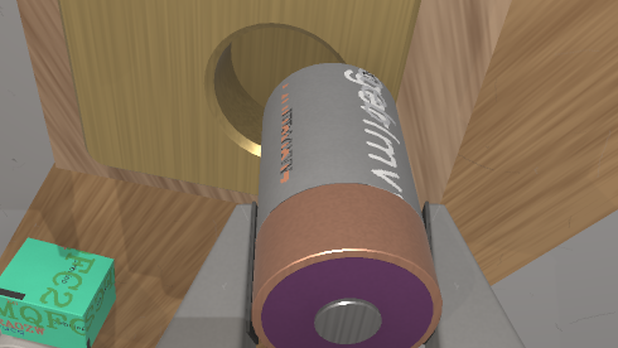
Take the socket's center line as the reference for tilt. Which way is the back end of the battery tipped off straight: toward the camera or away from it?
The back end is tipped toward the camera.
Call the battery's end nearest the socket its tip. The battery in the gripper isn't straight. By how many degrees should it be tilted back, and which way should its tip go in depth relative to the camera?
3°, tip toward the camera
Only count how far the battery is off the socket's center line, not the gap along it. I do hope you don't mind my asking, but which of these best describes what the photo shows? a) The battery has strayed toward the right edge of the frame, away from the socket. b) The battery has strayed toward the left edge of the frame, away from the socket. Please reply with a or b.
a
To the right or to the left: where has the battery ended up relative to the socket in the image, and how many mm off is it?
To the right, 13 mm
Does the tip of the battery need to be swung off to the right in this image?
Yes.
